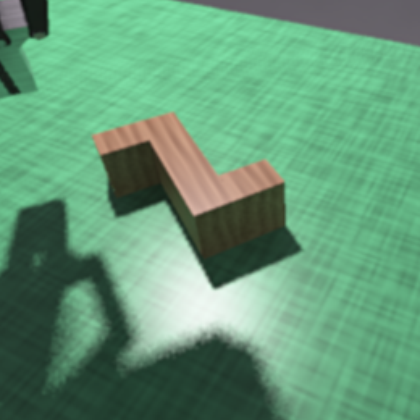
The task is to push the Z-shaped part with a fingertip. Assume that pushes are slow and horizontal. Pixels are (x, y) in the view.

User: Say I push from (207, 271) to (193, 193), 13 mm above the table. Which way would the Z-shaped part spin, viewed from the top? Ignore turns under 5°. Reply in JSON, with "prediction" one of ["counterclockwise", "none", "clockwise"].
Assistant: {"prediction": "none"}
